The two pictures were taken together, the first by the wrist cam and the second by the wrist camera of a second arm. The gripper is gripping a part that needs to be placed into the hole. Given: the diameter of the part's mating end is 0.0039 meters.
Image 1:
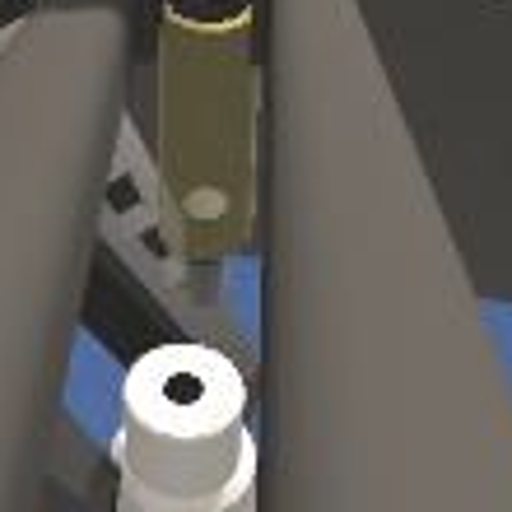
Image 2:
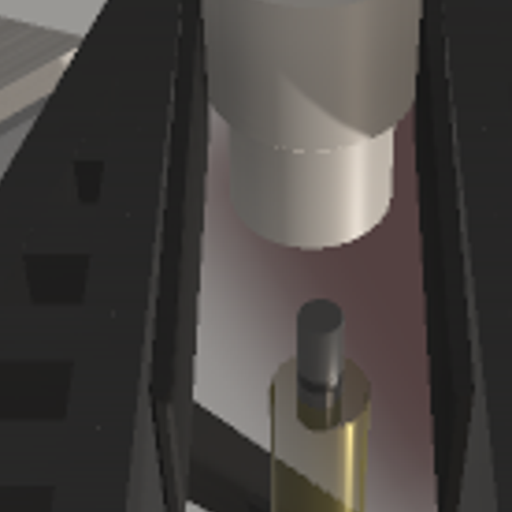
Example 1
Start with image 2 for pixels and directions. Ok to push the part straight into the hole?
No. Shift the part 0.9 mm to the left and 1.7 mm nearer to the camera. Then push it straight in.
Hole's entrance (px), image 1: [183, 388]
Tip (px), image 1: [203, 293]
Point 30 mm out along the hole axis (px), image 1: [185, 178]
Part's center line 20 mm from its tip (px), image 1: [206, 141]
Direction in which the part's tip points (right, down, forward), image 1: [0.02, 0.77, 0.63]
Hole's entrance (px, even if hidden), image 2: [310, 193]
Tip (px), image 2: [320, 316]
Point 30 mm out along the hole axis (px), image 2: [308, 447]
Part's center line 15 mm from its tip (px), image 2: [319, 433]
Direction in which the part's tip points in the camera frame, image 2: [0.01, -0.81, -0.59]
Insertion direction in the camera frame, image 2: [0.01, -0.81, -0.59]
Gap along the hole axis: 15.3 mm
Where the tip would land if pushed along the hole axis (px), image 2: [322, 177]
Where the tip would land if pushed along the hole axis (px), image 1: [201, 394]
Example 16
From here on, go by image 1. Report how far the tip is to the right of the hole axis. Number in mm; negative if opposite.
+1.8
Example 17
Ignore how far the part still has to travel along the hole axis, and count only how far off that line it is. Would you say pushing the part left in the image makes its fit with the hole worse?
No
